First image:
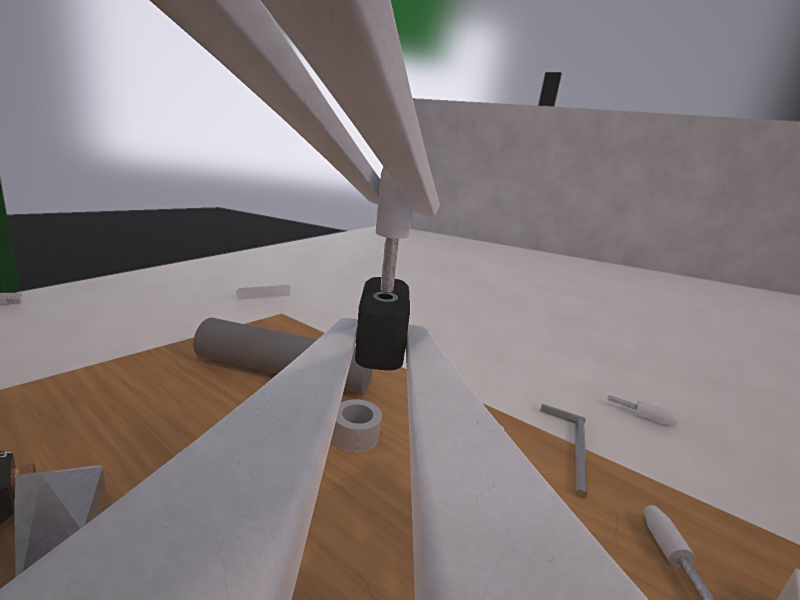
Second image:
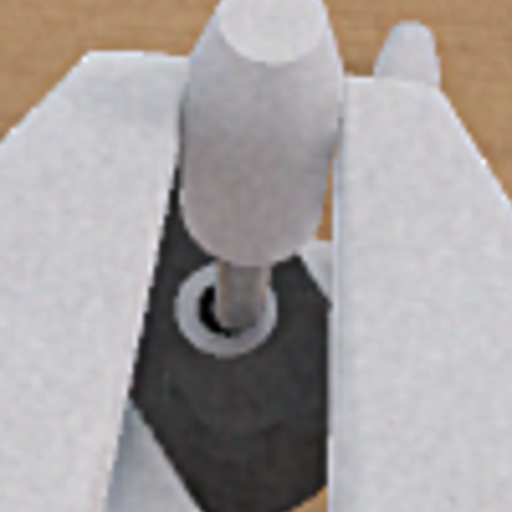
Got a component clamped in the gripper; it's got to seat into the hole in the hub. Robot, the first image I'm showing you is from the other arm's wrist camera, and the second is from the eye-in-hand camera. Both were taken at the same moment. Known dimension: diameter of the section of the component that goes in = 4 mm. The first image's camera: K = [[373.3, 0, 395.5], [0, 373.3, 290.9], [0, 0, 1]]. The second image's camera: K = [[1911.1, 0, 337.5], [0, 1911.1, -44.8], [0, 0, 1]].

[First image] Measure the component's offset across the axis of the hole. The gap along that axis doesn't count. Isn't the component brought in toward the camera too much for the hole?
Yes

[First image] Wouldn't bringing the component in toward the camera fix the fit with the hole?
No
